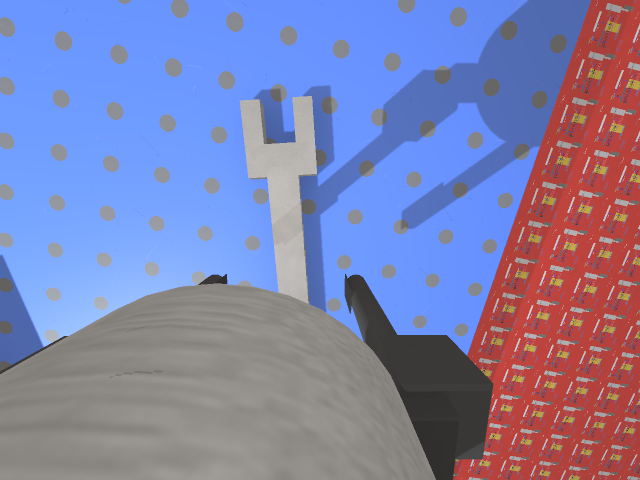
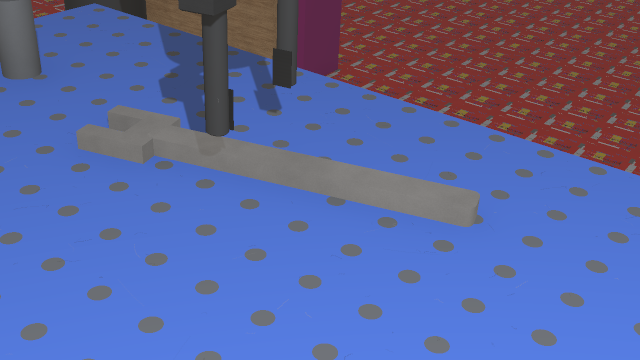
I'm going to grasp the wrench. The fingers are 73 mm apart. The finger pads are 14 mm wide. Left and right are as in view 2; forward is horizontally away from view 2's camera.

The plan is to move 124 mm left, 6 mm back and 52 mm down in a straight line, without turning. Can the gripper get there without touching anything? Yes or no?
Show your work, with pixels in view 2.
Path of the gripper's tip: (254, 105) to (62, 175)
Height above the table: 45 mm to -6 mm
After 85 mm, a finger hits the wrench at (160, 127).
Answer: No
